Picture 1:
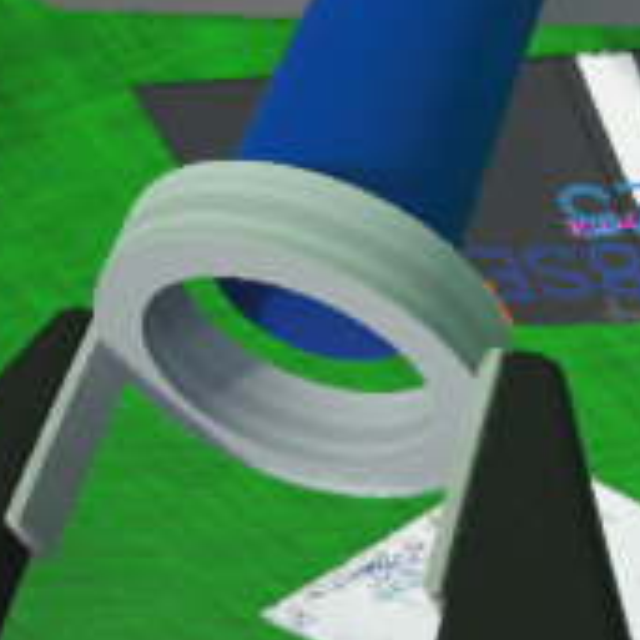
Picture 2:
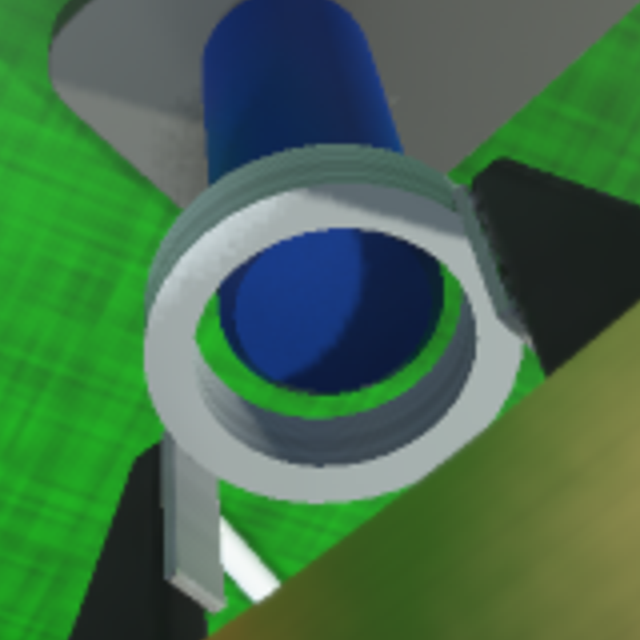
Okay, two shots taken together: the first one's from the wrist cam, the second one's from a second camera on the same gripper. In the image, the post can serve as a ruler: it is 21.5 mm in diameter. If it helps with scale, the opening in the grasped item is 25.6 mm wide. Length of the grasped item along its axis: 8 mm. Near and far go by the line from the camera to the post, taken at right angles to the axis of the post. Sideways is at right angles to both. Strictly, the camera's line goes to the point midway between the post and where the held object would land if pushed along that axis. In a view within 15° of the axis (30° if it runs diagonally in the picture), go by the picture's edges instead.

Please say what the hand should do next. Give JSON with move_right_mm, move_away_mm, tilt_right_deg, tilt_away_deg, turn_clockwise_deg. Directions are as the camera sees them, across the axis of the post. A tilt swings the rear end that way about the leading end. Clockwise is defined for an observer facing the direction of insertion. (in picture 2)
{"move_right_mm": 0.5, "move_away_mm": 0.7, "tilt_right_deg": 0, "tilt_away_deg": 0, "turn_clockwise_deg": 0}

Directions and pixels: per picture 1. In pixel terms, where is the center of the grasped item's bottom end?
(316, 301)

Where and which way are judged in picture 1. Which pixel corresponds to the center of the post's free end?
(312, 293)

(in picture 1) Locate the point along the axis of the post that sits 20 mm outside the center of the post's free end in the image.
(240, 494)

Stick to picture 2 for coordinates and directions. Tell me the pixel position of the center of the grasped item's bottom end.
(326, 306)

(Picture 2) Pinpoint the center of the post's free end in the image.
(333, 310)

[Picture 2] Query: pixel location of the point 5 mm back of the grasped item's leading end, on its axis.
(332, 334)

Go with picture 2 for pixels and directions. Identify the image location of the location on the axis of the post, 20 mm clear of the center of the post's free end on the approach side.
(356, 431)

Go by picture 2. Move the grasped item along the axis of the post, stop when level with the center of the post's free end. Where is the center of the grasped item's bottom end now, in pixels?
(326, 305)

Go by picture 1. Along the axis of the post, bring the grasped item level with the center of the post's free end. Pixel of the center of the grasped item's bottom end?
(317, 299)
